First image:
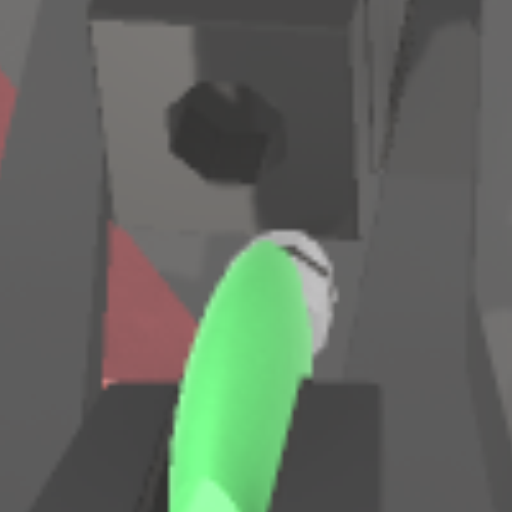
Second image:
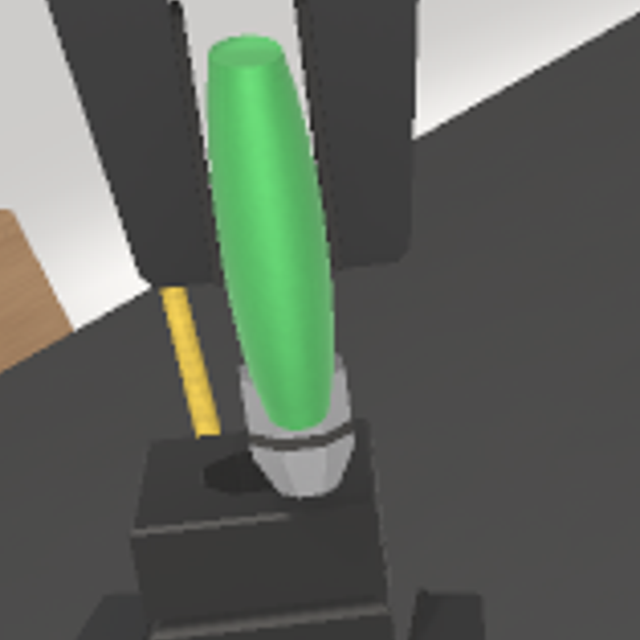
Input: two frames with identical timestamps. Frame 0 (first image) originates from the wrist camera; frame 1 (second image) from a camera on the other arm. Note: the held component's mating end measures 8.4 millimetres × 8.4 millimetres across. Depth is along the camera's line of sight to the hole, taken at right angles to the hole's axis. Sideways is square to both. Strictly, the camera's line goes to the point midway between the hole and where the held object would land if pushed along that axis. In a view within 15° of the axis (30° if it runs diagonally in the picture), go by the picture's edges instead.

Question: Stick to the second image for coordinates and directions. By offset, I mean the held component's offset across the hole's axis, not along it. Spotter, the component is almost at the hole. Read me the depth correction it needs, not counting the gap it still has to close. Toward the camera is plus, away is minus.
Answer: -10 mm
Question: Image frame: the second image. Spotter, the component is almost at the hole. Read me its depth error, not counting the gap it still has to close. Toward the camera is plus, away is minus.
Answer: +10 mm
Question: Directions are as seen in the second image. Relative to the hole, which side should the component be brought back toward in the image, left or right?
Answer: Left
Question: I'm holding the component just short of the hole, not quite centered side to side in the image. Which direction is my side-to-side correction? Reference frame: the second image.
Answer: Leftward.
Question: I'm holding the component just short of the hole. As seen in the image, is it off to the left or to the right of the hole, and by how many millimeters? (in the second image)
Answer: To the right, 4 mm
